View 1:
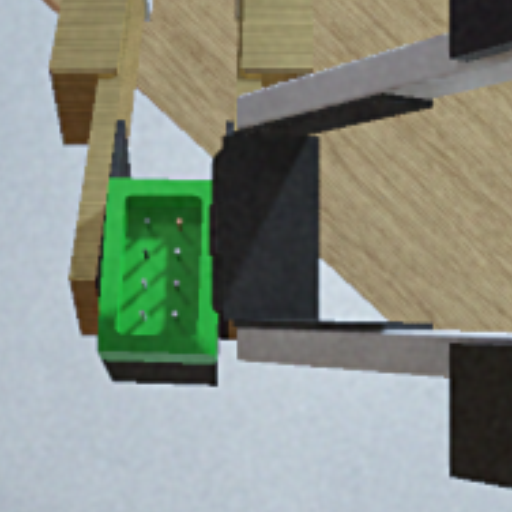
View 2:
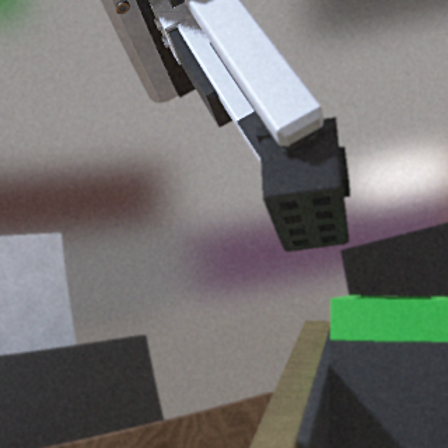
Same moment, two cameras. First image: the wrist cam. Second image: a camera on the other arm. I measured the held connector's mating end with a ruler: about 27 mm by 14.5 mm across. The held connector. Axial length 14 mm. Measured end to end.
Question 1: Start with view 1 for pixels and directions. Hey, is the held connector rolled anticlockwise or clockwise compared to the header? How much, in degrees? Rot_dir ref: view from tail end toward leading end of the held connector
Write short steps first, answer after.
Across its leading end, its midline runs from (254, 314) to (254, 154)
Matched to the header, that would run from (249, 314) to (258, 154)
So it's rolled about 3° anticlockwise
Answer: 3 degrees anticlockwise
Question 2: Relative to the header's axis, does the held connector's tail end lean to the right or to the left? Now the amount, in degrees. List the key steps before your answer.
Leading end at (254, 234)
10 mm back along its center line: (266, 229)
If it were straight, that would be at (255, 211)
The difference has a component of 9.1 px to the right
At about 6.36 px/mm, that's 9.1 / 6.36 = 1.4 mm
Its tail end leans asin(1.4 / 10) = 8° that way, so its leading end points to the left
Answer: 8 degrees right
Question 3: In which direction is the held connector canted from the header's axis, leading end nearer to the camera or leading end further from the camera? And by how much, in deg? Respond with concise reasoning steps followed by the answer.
Leading end at (254, 234)
10 mm back along its center line: (266, 229)
If it were straight, that would be at (255, 211)
The difference has a component of 17.9 px nearer to the camera
At about 5.87 px/mm, that's 17.9 / 5.87 = 3.0 mm
Its tail end leans asin(3.0 / 10) = 17° that way, so its leading end points further from the camera
Answer: 17 degrees further
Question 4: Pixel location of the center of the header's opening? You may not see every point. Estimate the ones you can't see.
(160, 263)
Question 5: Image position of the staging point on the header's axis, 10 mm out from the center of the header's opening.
(155, 244)
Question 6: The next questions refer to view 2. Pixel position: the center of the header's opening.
(396, 297)
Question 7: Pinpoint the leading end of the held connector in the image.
(310, 223)
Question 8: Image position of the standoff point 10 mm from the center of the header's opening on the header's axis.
(396, 246)
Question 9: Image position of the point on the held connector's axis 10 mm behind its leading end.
(305, 178)
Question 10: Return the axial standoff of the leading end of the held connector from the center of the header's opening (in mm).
13.9
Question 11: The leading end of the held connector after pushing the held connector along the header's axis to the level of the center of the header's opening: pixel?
(308, 295)
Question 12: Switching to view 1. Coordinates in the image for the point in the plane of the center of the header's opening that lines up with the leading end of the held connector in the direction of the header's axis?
(252, 262)
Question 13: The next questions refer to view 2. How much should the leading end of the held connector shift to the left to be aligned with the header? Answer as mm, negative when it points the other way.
-16.9
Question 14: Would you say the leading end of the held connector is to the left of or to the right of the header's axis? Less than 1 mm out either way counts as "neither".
Left
